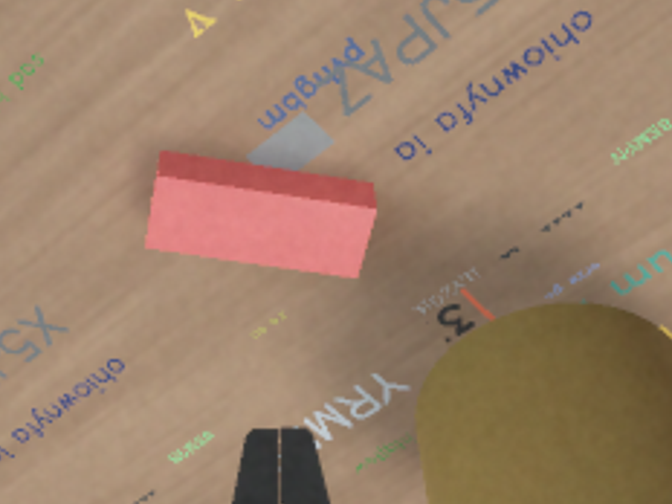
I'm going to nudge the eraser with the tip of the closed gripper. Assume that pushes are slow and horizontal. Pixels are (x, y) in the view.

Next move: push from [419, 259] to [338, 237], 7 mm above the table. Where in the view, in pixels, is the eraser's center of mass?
[260, 215]

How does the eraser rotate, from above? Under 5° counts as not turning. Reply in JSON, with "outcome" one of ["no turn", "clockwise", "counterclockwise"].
{"outcome": "no turn"}
